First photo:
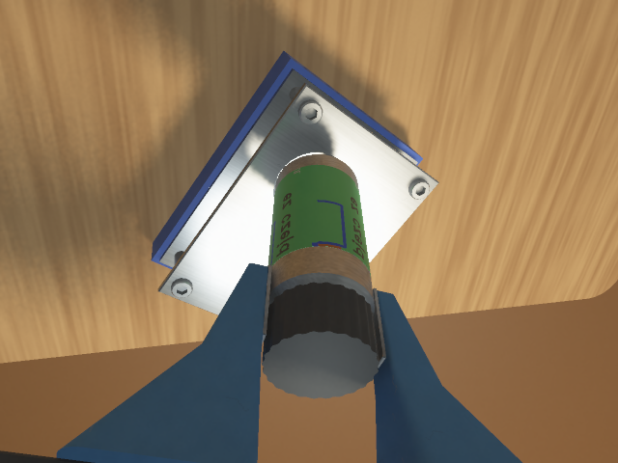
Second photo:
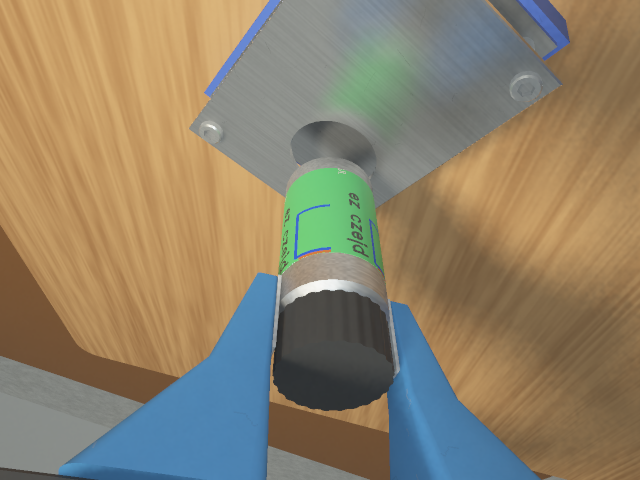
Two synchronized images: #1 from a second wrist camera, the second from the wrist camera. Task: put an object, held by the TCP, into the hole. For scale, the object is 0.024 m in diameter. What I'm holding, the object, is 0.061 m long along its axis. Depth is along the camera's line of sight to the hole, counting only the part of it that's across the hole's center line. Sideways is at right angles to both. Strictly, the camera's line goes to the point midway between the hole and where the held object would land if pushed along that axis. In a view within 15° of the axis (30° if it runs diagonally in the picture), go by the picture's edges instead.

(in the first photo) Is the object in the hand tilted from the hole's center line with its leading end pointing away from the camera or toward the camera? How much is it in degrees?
Toward, 2 degrees
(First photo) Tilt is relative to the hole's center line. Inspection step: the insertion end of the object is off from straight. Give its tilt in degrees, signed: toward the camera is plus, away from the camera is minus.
2°
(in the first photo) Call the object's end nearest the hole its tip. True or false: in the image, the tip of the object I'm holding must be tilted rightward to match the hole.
False
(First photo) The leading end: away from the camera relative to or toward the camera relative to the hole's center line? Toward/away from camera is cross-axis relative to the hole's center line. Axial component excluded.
Toward
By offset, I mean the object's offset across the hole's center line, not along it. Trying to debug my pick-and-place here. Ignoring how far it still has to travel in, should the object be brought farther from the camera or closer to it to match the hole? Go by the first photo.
Farther
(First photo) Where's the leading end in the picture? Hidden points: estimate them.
(316,185)
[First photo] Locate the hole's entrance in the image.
(313,190)
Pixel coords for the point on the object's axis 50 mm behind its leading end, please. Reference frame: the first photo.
(319,322)
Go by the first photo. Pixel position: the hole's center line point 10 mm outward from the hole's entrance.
(321,205)
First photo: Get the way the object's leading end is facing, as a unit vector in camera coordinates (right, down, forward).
[0.00, -0.64, 0.77]
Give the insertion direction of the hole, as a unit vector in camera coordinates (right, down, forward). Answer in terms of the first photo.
[-0.23, -0.50, 0.83]
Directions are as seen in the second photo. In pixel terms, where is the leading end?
(329,190)
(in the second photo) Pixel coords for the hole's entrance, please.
(332,158)
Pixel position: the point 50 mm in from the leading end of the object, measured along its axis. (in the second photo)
(332,331)
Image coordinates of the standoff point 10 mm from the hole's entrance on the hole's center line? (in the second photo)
(324,181)
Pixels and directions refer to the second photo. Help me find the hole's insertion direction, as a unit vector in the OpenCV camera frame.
[0.23, -0.73, 0.64]
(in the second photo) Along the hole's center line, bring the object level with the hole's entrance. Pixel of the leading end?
(334,172)
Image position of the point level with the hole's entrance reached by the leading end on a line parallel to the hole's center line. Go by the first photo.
(310,175)
